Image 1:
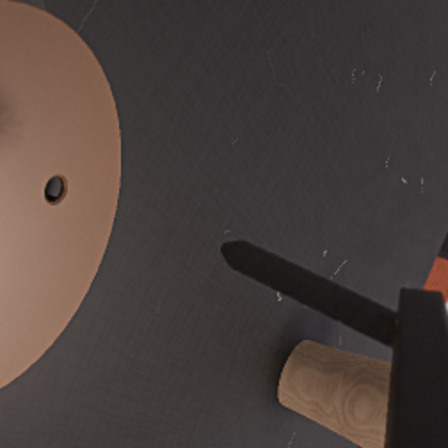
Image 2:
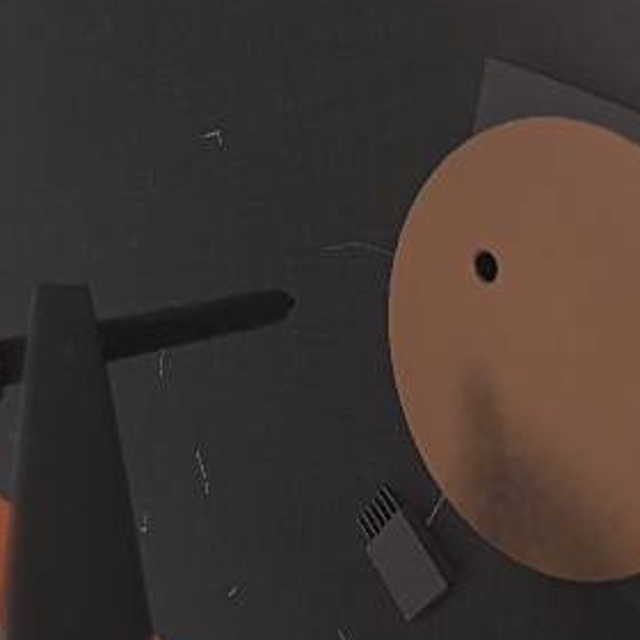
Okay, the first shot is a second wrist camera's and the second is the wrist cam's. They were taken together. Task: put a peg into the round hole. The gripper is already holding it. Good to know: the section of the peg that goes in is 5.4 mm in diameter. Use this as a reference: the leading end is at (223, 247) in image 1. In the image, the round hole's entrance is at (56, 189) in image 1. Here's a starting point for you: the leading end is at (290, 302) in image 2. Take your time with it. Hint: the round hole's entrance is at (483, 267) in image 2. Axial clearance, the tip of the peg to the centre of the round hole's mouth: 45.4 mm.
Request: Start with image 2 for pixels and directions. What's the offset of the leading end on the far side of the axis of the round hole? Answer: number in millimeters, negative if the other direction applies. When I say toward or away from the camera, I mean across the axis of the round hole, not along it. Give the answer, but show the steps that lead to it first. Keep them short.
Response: Image 2: leading end at (290, 302), round hole at (483, 267)
Image 1: leading end at (223, 247), round hole at (56, 189)
Let g be the gap along the axis, d the offset away from image 2's camera, and s the offset downward in image 2
s ≈ -0.3 mm
In image 2 it looks 28.0 mm out along the axis: 0.63 g + 0.77 d = 28.0
In image 1 it looks 0.9 mm across the axis (down is positive): -0.99 d - 0.13 s = 0.9
Solving: g = 45.5 mm, d = -0.9 mm
Final answer: -0.9

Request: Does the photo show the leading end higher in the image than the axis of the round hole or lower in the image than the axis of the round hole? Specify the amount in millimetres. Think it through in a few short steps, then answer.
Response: Leading end at (290, 302), round hole at (483, 267)
Gap along the axis ≈ 45.4 mm
Pushed straight in, it lands at (487, 265)
Its miss has a component of 1.6 px up in the image
Scale that way ≈ 5.7 px/mm
Offset = 1.6 / 5.7 = 0.3 mm
Final answer: higher, 0.3 mm

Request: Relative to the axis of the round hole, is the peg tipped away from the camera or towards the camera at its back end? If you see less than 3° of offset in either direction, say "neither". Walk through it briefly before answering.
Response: If it were straight, the peg would be seen about 54° from end-on
It's seen about 47° from end-on
Its back end leans 54 - 47 = 7° towards the camera, so its leading end points away from the camera
Final answer: towards
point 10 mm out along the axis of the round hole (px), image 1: (86, 198)
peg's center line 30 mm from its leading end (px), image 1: (374, 320)
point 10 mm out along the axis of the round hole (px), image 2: (448, 274)
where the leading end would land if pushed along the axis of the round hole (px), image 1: (55, 194)

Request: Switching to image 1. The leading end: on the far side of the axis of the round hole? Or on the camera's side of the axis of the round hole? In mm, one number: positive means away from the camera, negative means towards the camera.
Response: 0.2

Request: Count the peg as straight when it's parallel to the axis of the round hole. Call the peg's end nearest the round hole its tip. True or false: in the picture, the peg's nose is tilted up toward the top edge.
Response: True

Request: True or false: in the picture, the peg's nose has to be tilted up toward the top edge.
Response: False
